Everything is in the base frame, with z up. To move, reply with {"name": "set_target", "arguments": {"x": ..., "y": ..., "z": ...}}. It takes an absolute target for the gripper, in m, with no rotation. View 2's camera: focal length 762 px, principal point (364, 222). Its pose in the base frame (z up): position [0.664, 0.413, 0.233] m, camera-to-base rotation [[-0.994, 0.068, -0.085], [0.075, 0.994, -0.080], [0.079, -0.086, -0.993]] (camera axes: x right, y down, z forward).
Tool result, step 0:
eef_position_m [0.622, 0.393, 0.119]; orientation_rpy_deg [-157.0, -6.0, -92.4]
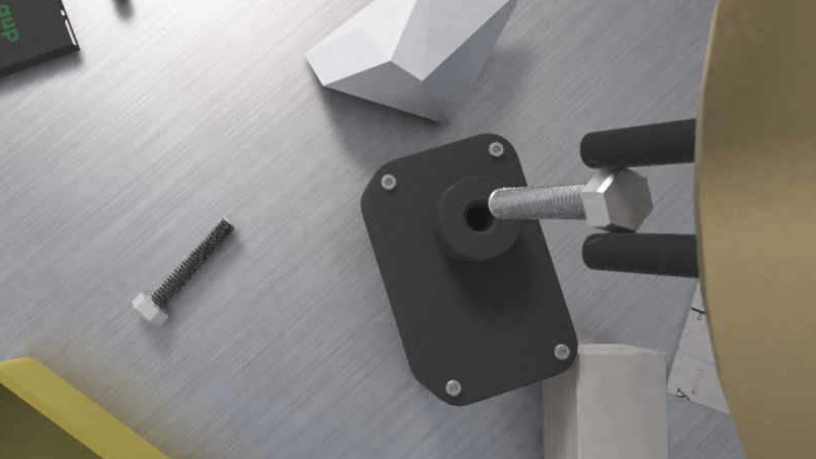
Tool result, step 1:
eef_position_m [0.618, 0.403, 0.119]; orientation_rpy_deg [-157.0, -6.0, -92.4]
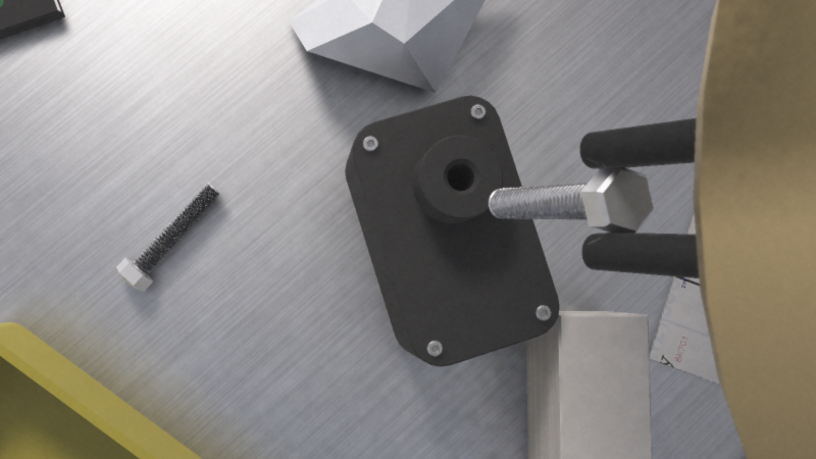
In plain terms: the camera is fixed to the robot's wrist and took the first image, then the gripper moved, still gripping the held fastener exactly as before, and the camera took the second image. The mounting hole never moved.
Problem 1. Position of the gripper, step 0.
[0.622, 0.393, 0.119]

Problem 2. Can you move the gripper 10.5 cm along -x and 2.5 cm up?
{"name": "set_target", "arguments": {"x": 0.513, "y": 0.403, "z": 0.144}}
